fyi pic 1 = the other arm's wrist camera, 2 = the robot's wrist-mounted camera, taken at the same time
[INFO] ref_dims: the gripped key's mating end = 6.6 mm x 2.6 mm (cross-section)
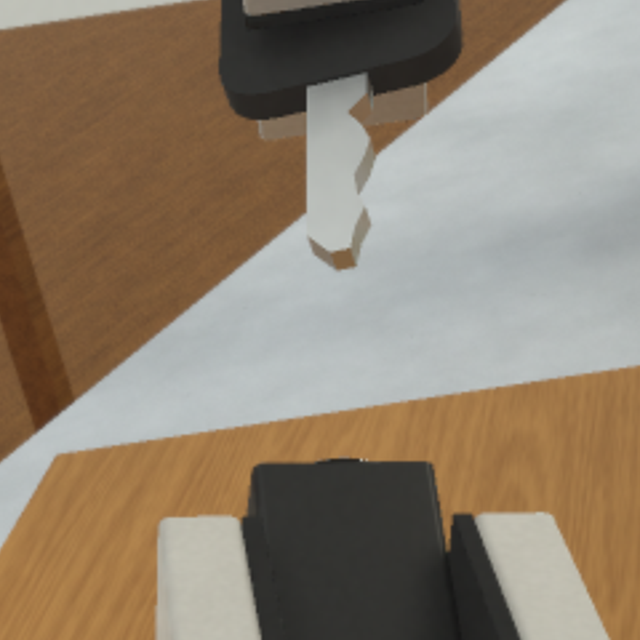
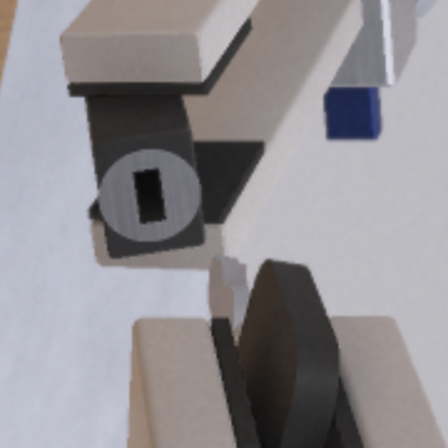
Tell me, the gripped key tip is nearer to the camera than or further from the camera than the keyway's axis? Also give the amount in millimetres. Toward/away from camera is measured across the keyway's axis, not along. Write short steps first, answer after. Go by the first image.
The first image: tip at [343, 259], keyway at [335, 502]
The second image: tip at [222, 264], keyway at [149, 196]
Let g be the gap along the axis, d the offset away from the first image's camera, and s the offset to the right in the first image
s ≈ 3.6 mm
In the first image it looks 23.2 mm out along the axis: 0.78 g - 0.62 d + 0.01 s = 23.2
In the second image it looks 6.5 mm across the axis (right is positive): -0.97 d + 0.23 s = 6.5
Solving: g = 25.0 mm, d = -5.8 mm
Answer: Nearer, 5.8 mm

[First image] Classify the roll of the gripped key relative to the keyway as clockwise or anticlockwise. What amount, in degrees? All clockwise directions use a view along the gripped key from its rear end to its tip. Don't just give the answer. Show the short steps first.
Across its tip, its midline runs from [333, 261] to [353, 257]
Matched to the keyway, that would run from [333, 259] to [353, 260]
So it's rolled about 20° clockwise
Answer: Clockwise, 20°

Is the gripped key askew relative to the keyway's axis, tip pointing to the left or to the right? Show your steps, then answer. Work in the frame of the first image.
Tip at [343, 259]
30 mm back along its center line: [339, 59]
If it were straight, that would be at [315, 60]
The difference has a component of 23.9 px to the right
At about 9.57 px/mm, that's 23.9 / 9.57 = 2.5 mm
Its rear end leans asin(2.5 / 30) = 5° that way, so its tip points to the left
Answer: Left
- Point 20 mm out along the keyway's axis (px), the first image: [316, 343]
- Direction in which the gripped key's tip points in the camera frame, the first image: [-0.07, 0.80, -0.60]
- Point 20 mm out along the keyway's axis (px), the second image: [163, 271]
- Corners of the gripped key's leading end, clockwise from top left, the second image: [213, 254], [236, 258], [232, 274], [209, 270]
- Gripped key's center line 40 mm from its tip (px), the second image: [271, 435]
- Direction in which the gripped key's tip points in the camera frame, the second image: [0.01, -0.42, 0.91]
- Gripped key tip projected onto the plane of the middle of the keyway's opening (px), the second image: [199, 169]
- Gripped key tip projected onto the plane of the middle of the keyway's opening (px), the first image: [370, 457]
